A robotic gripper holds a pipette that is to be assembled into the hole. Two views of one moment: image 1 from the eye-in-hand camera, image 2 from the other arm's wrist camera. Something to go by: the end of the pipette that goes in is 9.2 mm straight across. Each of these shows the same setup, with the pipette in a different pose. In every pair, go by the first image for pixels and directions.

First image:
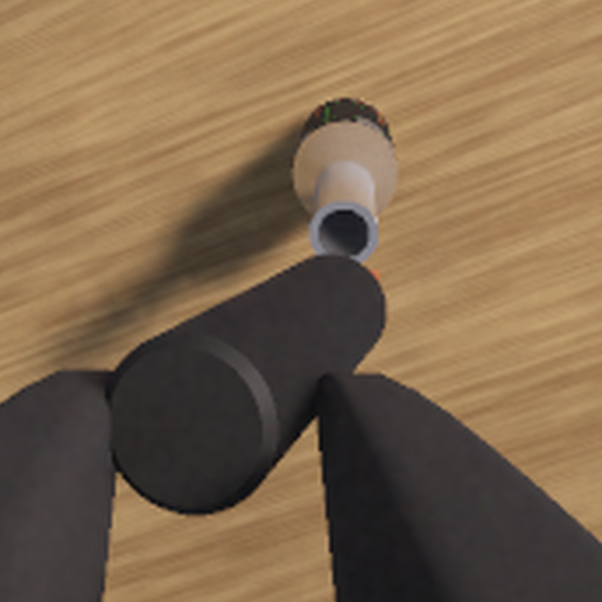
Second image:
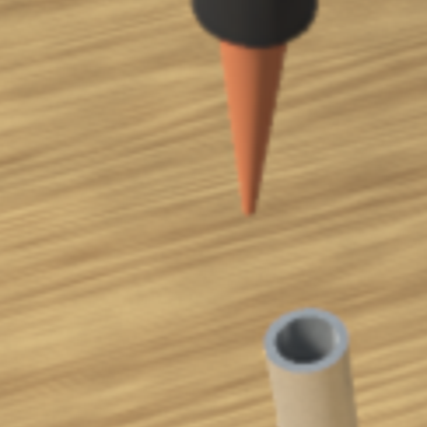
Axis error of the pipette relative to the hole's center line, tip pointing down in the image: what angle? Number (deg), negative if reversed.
8
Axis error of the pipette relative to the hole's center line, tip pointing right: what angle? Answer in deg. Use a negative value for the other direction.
10

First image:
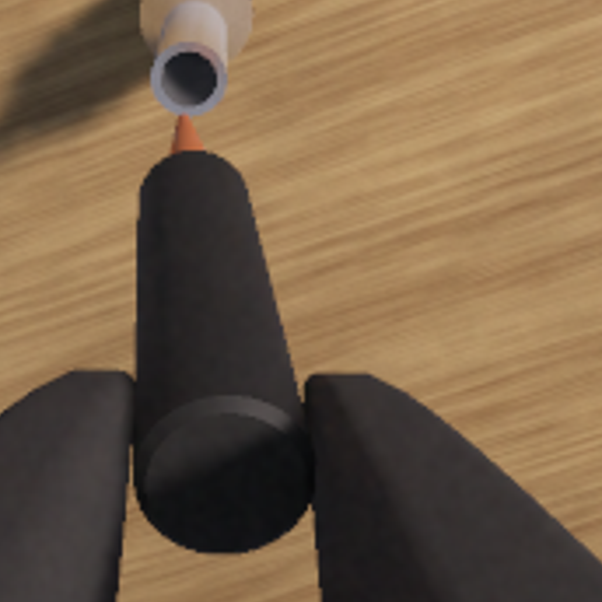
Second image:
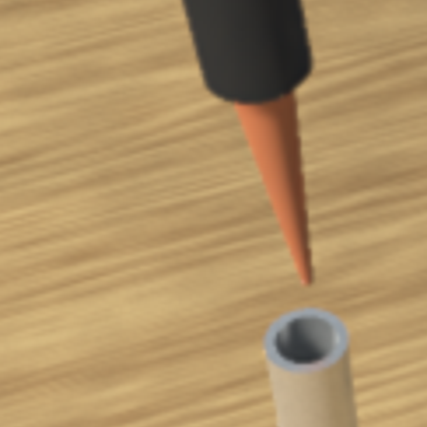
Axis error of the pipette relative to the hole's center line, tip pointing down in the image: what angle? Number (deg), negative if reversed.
-1
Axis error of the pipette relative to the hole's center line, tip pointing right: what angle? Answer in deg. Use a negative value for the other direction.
-4

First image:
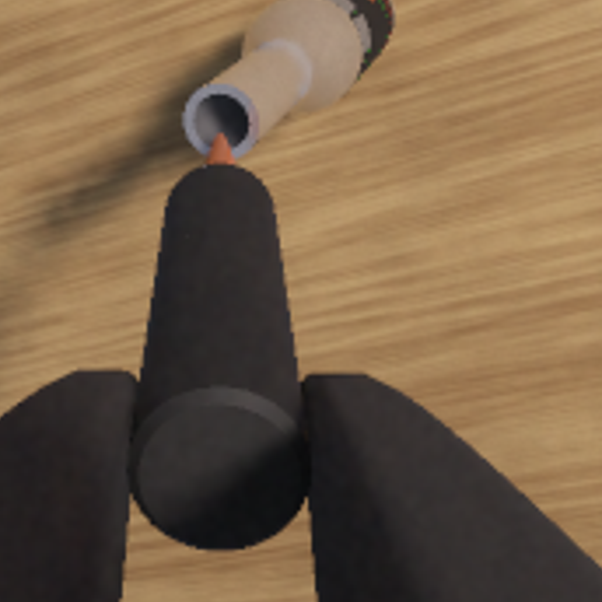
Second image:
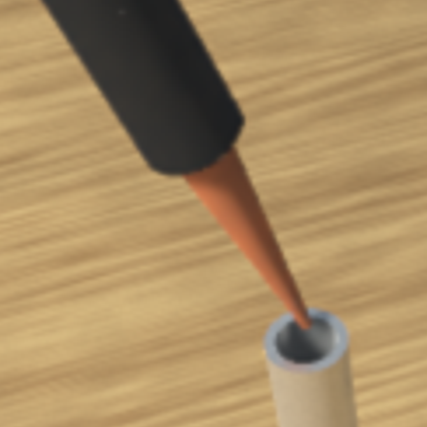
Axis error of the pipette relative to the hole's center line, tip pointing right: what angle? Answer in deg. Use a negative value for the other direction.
-16

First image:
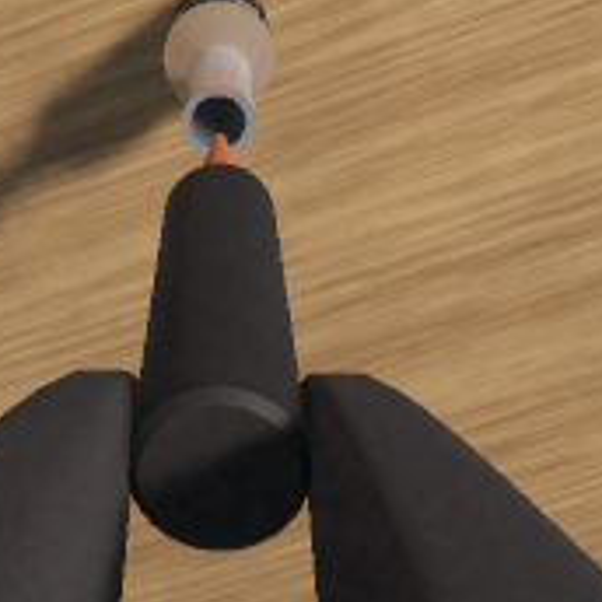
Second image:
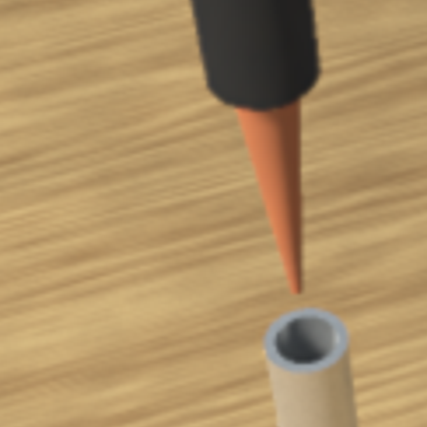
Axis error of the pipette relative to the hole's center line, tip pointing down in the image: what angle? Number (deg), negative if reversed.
0
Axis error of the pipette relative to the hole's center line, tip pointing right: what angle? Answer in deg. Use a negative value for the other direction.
0
